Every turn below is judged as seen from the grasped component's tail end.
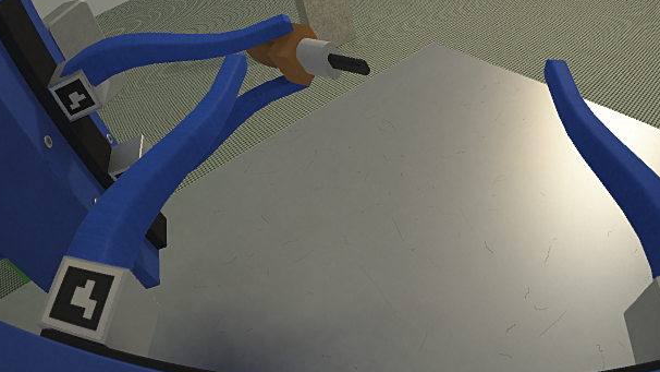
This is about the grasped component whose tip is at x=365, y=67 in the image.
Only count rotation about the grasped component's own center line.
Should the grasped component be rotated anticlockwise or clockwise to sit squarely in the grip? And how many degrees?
anticlockwise, 15°

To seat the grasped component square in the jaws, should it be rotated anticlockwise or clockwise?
anticlockwise
